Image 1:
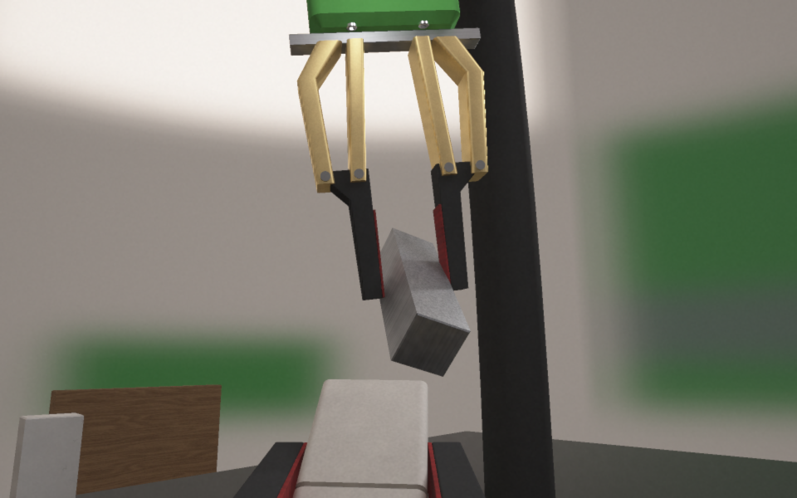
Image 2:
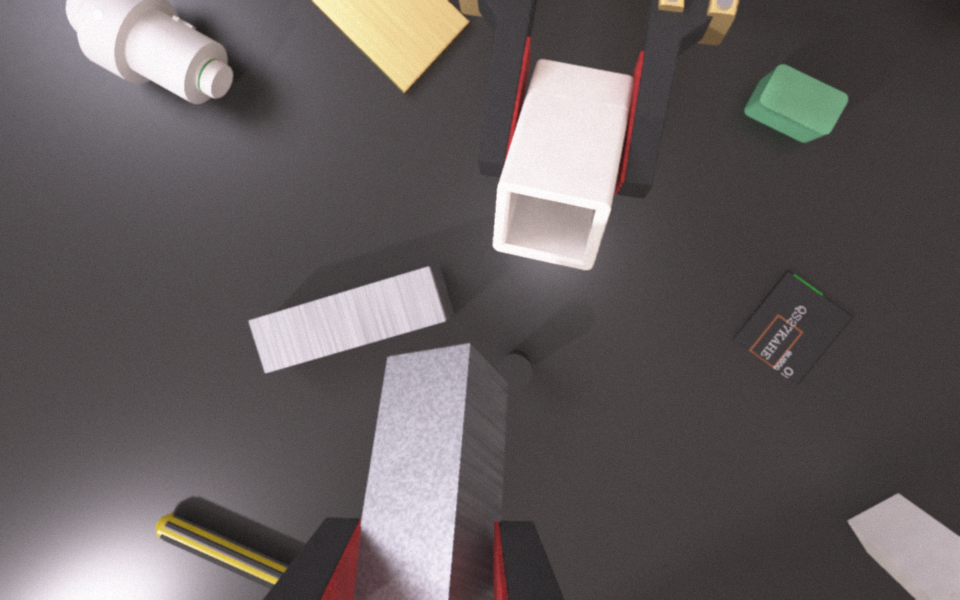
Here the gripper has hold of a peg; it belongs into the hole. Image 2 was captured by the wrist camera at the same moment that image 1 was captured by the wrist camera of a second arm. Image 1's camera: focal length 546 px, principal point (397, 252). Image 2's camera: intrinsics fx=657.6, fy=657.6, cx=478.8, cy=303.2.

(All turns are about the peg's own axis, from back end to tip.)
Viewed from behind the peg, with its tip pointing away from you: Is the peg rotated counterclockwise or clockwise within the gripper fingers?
Counterclockwise
